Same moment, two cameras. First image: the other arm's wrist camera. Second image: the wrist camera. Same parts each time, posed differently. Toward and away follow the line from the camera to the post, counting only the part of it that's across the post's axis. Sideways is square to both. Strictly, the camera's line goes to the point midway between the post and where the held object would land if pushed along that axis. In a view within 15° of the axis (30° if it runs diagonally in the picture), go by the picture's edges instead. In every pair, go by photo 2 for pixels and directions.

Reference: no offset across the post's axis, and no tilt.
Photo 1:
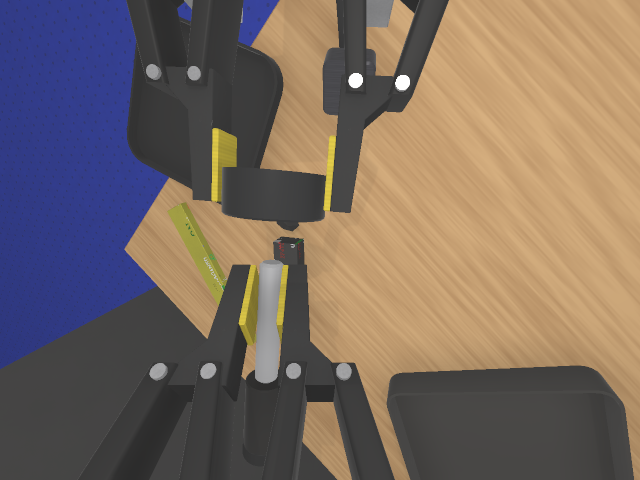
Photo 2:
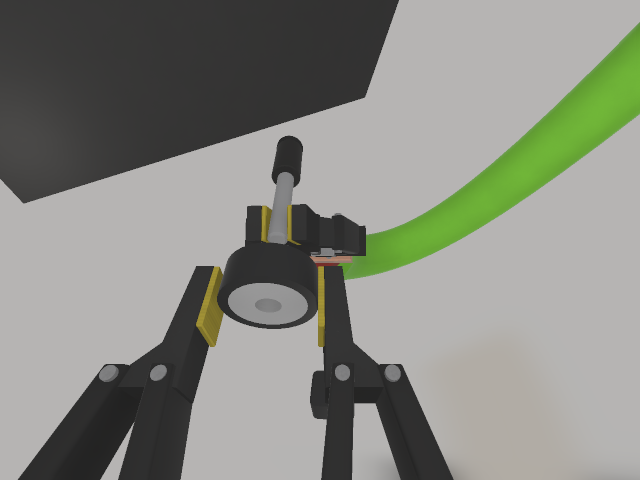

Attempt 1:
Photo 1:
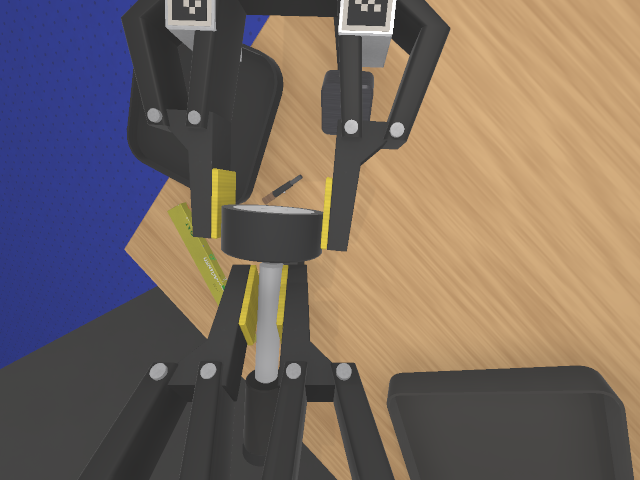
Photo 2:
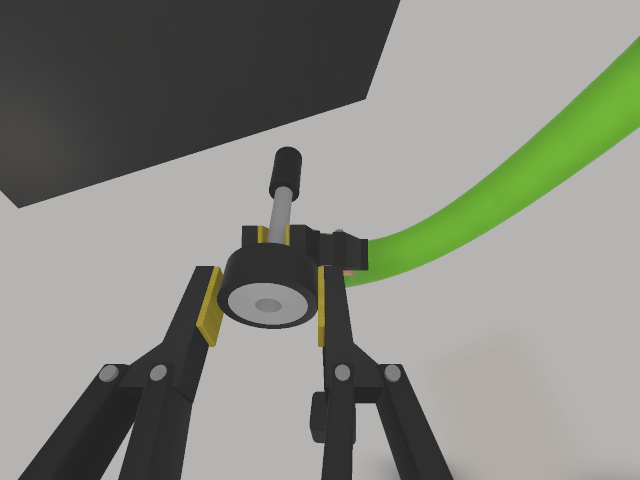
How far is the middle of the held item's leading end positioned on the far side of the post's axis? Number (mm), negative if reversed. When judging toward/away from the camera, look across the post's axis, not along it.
-0.1
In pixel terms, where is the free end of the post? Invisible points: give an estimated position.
(274, 263)
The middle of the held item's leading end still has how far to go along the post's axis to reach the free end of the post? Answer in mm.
4.8 mm

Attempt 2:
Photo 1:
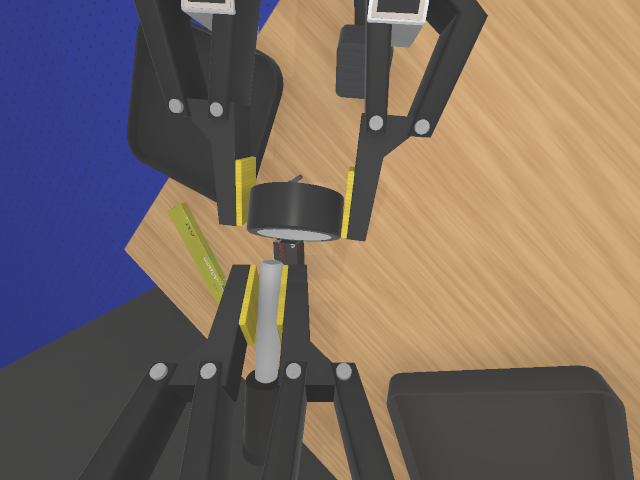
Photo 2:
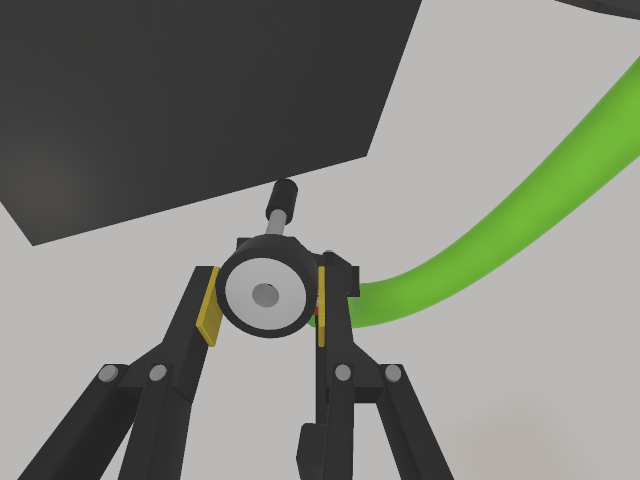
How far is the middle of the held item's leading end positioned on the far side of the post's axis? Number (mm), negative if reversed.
-8.8
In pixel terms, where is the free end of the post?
(264, 271)
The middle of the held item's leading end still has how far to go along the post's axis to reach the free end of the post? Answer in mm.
10.6 mm

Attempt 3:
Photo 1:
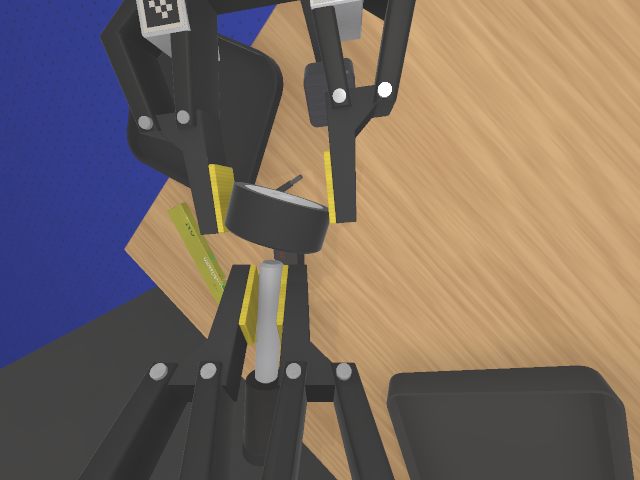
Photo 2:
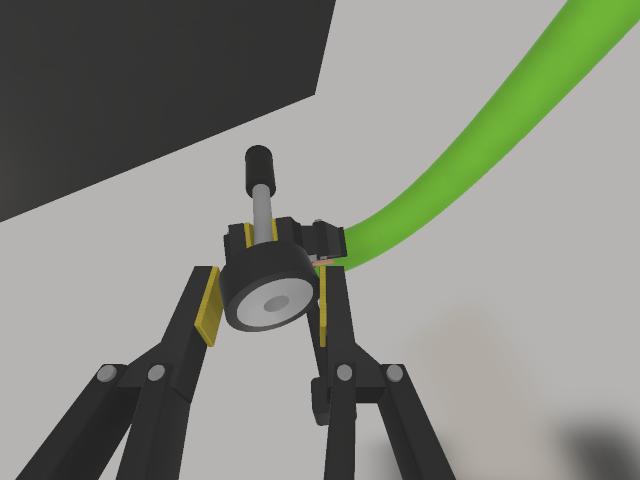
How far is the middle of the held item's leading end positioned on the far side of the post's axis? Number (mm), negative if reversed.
-2.0
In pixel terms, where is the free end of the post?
(265, 257)
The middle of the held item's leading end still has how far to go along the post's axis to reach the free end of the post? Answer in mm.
10.4 mm

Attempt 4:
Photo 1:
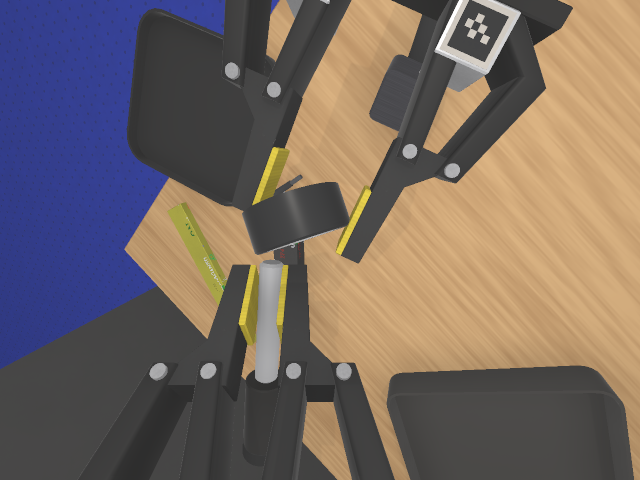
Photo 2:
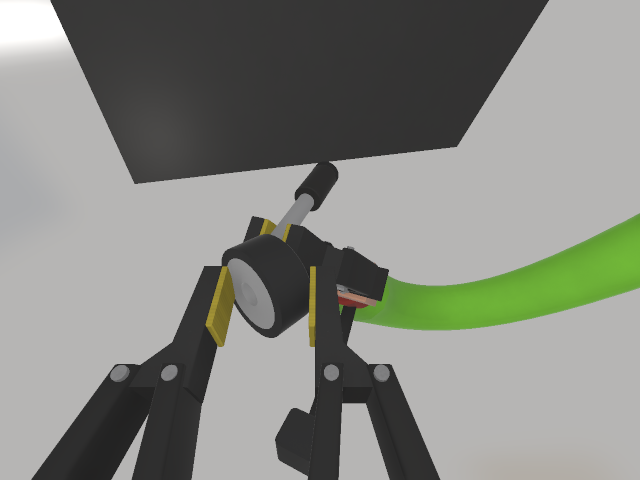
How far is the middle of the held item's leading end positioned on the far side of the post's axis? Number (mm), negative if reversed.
-6.7
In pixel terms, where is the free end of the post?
(266, 255)
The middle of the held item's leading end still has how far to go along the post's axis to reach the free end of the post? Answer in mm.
10.2 mm
